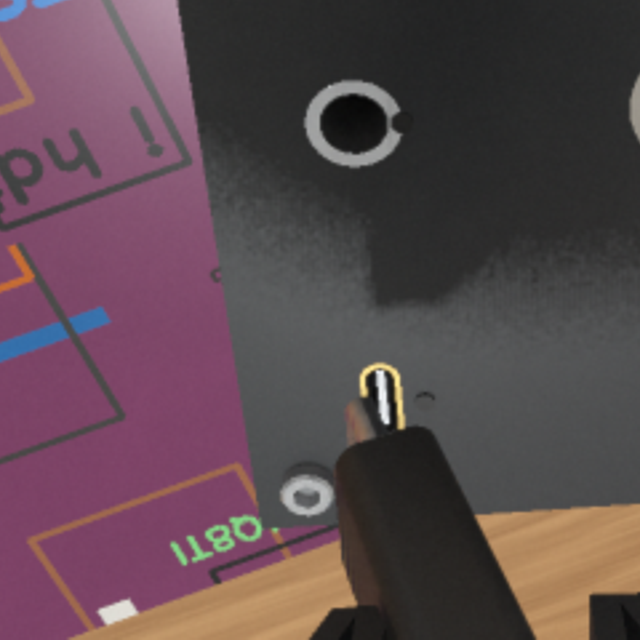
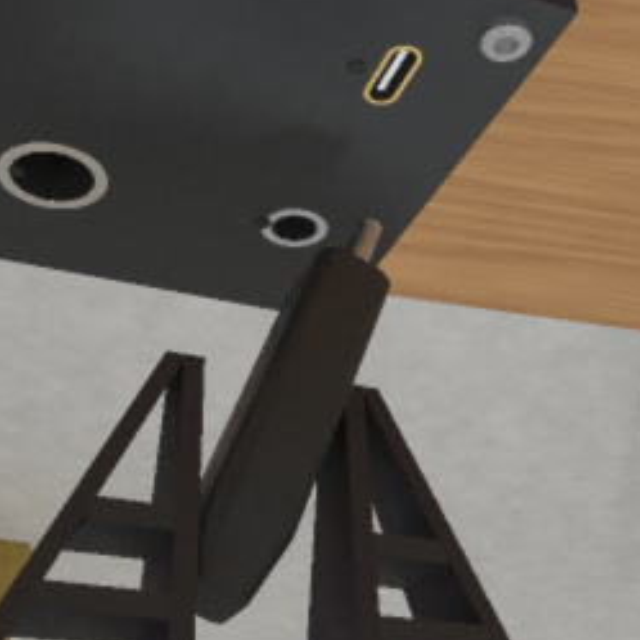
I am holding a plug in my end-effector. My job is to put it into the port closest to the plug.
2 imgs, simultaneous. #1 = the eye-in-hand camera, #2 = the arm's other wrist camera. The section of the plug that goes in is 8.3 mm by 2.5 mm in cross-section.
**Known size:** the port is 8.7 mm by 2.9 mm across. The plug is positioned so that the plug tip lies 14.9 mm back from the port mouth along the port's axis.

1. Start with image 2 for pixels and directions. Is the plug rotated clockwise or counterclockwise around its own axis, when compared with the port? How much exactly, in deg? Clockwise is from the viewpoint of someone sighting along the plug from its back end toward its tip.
1.5° clockwise

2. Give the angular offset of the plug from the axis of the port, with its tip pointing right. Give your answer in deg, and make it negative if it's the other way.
18.7

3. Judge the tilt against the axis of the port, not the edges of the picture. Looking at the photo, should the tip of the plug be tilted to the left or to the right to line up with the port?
To the left.

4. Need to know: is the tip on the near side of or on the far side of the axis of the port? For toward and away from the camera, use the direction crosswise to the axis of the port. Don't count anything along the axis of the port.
far side

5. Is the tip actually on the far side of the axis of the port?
yes

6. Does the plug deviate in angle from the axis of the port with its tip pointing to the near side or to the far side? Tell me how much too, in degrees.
8.6° to the far side

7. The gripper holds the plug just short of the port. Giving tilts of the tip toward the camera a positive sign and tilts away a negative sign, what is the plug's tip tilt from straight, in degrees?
-8.6°
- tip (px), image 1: (361, 434)
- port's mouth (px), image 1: (382, 403)
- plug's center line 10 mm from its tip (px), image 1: (398, 522)
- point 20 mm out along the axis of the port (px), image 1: (366, 576)
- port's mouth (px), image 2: (392, 75)
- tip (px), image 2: (359, 238)
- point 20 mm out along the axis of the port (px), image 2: (400, 228)
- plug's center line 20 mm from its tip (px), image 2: (295, 387)
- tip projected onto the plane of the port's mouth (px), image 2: (356, 131)
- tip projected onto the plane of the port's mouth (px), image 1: (374, 320)
